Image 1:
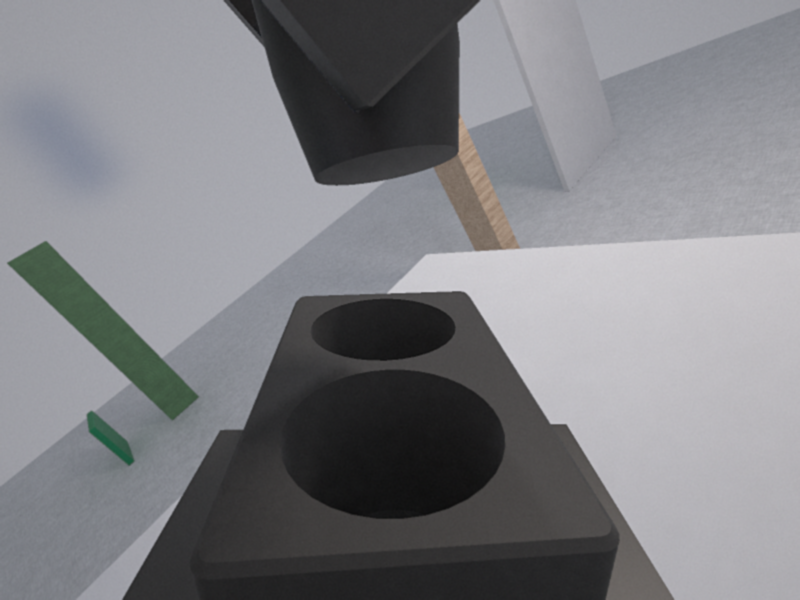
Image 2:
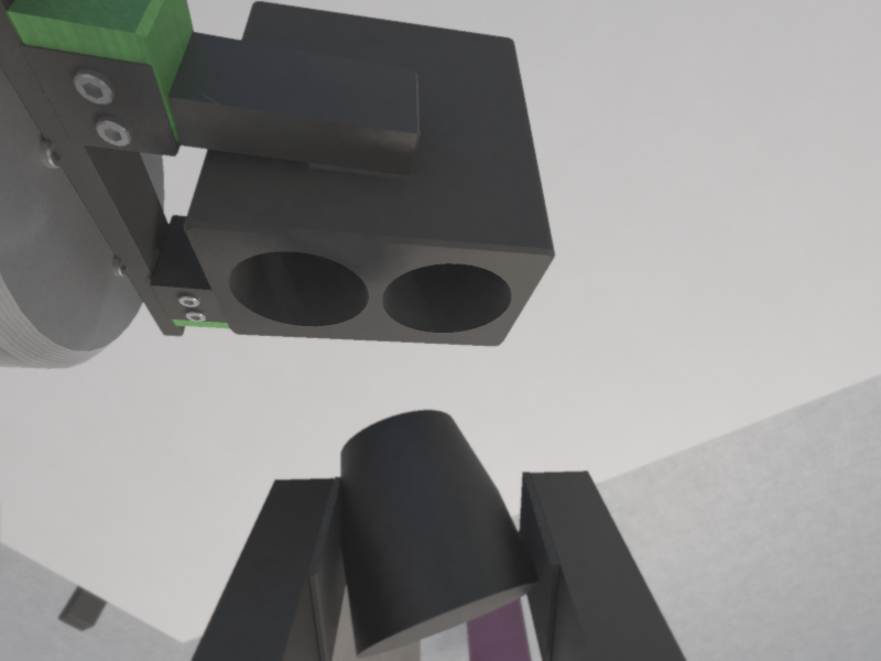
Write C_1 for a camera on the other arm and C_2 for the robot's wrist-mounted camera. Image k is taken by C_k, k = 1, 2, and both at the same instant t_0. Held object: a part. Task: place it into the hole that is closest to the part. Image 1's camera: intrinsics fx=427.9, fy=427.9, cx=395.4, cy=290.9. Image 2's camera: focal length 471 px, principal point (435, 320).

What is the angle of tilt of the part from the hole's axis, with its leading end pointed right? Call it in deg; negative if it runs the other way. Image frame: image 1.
10
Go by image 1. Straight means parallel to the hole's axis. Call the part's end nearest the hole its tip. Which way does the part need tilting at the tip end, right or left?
Left
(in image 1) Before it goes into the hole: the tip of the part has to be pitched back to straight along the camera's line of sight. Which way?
Away from the lens
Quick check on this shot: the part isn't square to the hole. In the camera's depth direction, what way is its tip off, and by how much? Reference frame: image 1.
Toward the camera, 15°
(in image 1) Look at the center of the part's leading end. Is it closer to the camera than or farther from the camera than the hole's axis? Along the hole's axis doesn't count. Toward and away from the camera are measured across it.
Closer
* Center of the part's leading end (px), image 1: (386, 167)
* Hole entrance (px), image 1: (383, 324)
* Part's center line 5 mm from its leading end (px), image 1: (380, 134)
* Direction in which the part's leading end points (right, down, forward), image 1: [0.19, 0.98, 0.09]
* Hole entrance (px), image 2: (446, 302)
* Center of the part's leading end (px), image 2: (398, 441)
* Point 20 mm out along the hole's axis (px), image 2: (450, 386)
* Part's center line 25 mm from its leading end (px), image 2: (442, 584)
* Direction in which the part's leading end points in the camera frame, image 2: [-0.32, -0.76, 0.57]
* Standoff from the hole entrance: 0.0309 m
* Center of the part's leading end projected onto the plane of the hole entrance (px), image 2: (400, 301)
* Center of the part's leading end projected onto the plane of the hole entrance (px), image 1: (389, 349)
